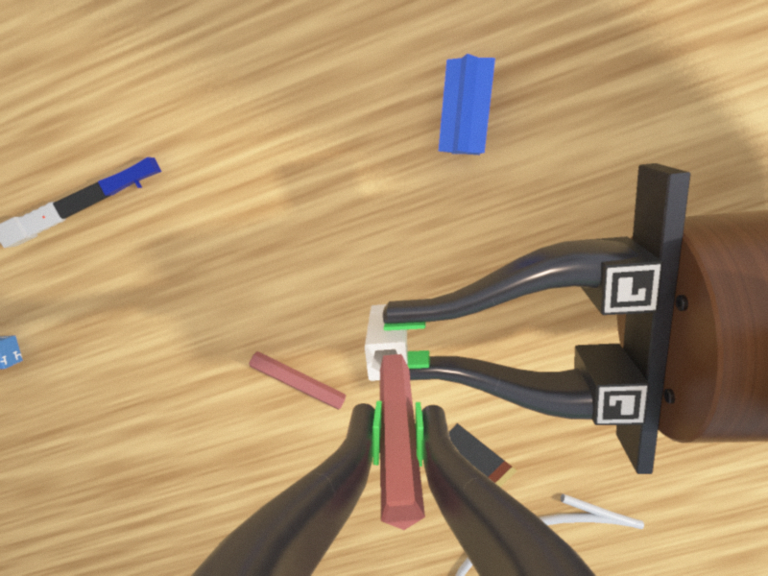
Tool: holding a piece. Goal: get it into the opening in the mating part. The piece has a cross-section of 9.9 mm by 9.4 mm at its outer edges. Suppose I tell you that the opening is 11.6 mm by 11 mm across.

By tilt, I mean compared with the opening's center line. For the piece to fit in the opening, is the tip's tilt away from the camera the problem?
No
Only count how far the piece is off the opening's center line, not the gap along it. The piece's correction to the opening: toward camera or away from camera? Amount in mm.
Away from camera, 3.8 mm.
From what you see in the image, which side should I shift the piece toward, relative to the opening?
The left
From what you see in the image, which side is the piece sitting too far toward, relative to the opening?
The right
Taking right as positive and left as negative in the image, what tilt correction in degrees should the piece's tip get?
3°
